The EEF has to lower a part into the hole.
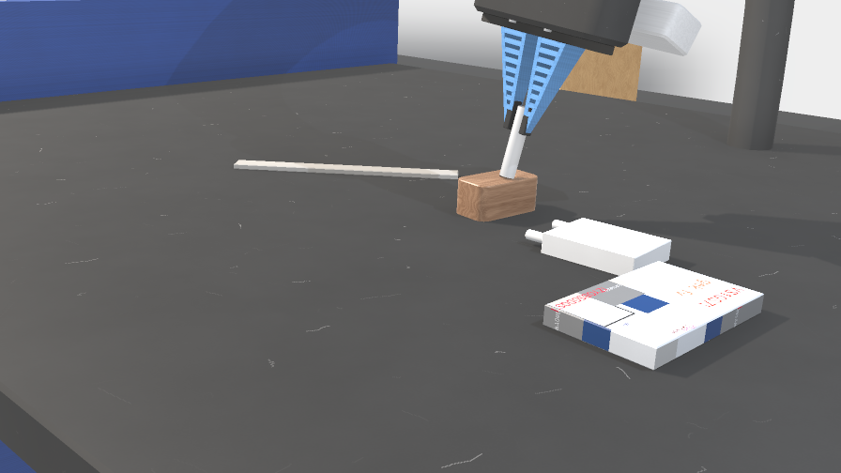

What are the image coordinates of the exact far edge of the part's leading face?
(506,174)
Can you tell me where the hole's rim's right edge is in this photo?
(516,176)
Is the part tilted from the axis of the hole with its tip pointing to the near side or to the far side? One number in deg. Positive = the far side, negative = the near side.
-4
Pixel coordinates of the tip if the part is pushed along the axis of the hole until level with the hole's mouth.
(506,177)
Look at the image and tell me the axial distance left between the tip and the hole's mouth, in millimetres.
1.2 mm
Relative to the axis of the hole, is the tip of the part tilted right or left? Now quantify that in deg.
left, 11°
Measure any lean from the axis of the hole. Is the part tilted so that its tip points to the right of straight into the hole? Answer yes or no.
no
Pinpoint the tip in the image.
(506,176)
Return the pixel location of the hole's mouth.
(508,176)
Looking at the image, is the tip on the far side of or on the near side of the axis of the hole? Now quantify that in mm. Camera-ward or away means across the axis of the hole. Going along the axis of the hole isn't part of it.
Hard to tell from this view: probably between 15.0 mm to the near side and 3.0 mm to the near side. I'd look again from closer, or from another side.
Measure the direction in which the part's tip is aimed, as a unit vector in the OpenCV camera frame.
[-0.24, 0.94, 0.26]
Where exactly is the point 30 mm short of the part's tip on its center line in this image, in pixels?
(518,134)
